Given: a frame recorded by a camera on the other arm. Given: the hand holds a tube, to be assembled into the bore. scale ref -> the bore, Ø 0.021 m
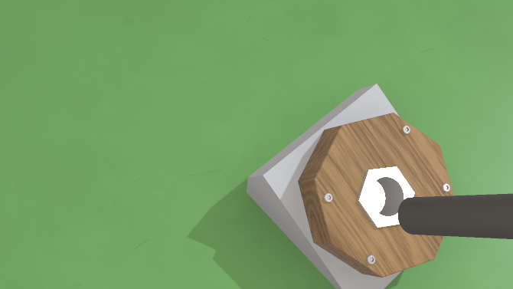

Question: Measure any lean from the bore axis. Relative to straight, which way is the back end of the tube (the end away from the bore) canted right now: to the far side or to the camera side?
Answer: Far side
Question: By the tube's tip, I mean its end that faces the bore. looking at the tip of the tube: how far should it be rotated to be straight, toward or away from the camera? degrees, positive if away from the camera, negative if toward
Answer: +4°
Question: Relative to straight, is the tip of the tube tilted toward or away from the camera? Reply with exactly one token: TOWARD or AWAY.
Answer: TOWARD
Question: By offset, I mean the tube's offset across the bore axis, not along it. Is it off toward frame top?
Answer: No
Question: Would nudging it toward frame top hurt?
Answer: No
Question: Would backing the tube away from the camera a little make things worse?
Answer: No
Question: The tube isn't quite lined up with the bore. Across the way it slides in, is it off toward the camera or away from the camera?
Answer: toward
